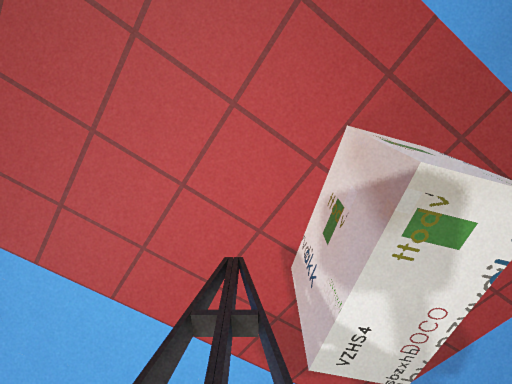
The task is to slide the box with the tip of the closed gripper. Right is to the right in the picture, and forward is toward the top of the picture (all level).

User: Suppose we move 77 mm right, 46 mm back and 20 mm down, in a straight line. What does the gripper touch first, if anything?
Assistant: The box

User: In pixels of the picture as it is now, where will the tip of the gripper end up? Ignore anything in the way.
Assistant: (388, 310)
